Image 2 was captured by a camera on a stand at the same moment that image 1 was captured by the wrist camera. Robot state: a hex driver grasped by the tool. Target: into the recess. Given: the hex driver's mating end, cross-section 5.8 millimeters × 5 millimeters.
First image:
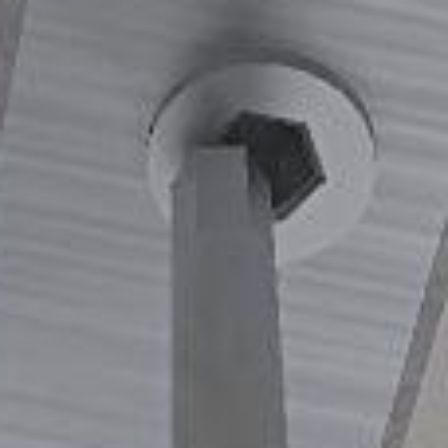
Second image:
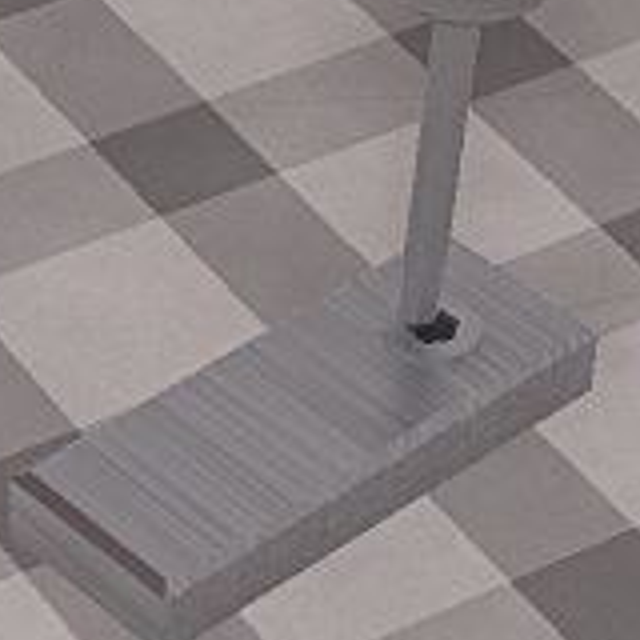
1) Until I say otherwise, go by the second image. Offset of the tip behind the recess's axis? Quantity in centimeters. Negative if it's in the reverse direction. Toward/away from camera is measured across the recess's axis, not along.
0.08
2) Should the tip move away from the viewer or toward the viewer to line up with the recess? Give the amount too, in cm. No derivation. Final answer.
0.08 cm toward
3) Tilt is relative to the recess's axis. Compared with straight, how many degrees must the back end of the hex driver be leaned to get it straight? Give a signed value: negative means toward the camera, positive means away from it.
+2°
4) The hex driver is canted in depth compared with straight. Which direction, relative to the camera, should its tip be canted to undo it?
Toward the camera
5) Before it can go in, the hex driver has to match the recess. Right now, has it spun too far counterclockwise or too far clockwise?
counterclockwise
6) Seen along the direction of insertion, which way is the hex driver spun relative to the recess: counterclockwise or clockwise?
It's spun counterclockwise.
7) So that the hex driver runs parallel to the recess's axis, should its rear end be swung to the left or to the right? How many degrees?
2° left
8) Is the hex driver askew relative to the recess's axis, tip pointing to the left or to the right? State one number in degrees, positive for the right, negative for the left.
-2
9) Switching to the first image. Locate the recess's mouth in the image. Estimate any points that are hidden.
[261, 166]
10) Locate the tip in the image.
[220, 181]
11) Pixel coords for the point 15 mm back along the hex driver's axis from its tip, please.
[225, 320]
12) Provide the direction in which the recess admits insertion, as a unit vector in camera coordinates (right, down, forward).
[0.02, -0.51, 0.86]
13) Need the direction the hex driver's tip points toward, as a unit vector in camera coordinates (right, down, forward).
[-0.03, -0.52, 0.86]
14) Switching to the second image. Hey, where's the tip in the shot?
[417, 313]
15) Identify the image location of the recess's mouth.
[433, 325]
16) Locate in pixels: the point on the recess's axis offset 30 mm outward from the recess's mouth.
[449, 149]
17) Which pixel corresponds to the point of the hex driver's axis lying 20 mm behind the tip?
[432, 201]
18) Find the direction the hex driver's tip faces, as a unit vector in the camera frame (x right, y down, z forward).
[-0.05, 0.71, 0.70]
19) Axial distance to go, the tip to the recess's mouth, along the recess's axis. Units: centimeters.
0.11 cm
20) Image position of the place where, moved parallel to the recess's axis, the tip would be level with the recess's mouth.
[416, 320]
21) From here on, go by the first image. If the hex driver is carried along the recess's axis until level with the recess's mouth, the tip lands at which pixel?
[220, 172]
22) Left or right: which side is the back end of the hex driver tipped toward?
Right
